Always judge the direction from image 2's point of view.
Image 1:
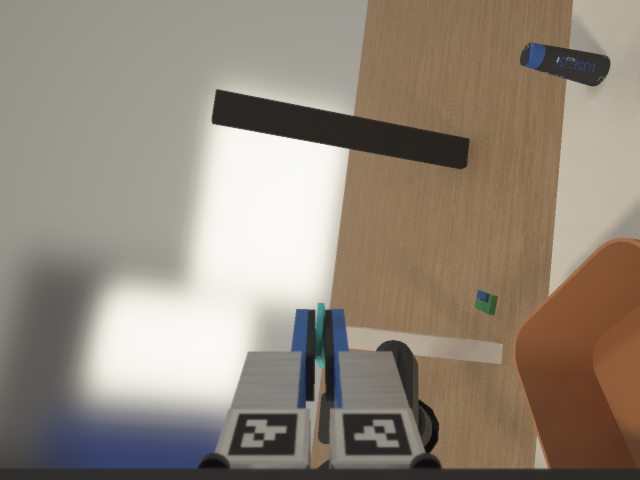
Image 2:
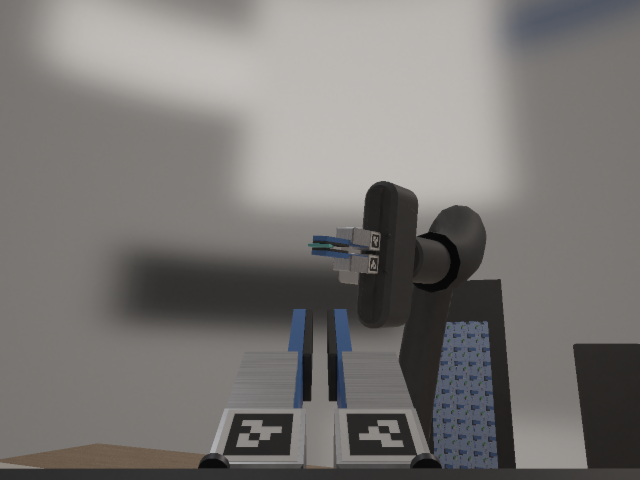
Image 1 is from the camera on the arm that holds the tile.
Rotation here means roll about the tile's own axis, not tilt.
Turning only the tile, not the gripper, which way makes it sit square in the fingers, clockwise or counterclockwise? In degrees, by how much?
4° clockwise
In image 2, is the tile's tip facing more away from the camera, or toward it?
toward
